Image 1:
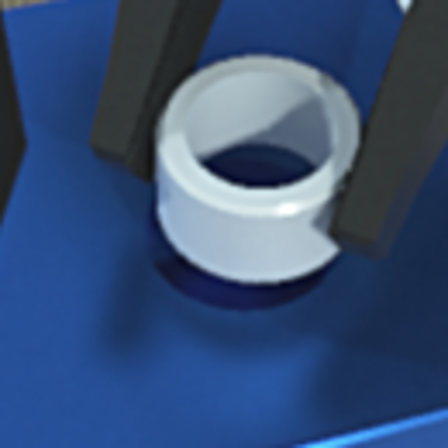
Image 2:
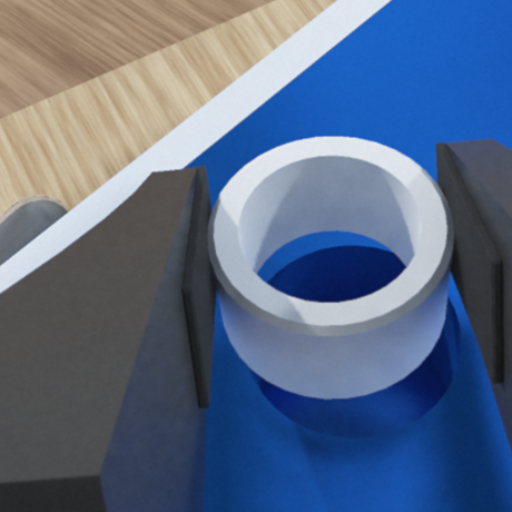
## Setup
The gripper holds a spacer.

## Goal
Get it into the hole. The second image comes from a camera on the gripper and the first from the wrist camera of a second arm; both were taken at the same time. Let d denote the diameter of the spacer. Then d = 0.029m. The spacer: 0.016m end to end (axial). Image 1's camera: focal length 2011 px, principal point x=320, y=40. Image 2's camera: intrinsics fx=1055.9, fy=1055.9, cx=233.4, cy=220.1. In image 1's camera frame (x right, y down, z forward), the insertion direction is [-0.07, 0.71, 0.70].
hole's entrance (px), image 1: x=242, y=232
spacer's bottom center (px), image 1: x=257, y=199
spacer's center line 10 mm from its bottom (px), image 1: x=259, y=156
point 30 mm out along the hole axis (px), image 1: x=251, y=93
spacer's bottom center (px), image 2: x=332, y=297
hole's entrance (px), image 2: x=351, y=336
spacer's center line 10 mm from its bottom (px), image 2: x=330, y=253
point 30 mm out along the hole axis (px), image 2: x=349, y=213
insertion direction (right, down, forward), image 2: [0.10, 0.55, 0.83]
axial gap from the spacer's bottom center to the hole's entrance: 9.5 mm
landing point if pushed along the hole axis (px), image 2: x=334, y=331
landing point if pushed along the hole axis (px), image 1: x=254, y=241
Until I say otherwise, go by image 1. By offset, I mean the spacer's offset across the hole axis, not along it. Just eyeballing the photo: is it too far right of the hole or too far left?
It's too far right.
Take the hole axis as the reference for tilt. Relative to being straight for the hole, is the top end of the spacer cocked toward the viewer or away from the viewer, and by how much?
Toward the viewer, 3°
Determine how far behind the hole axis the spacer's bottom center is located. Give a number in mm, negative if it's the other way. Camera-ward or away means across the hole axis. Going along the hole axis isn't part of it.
-1.6
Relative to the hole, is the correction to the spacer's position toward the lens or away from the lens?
Away from the lens
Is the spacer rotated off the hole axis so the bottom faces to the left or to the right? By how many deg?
1° right
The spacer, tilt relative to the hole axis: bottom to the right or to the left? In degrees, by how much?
1° right
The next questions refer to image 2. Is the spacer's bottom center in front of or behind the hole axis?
behind
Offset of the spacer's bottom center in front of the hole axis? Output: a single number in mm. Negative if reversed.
-0.7
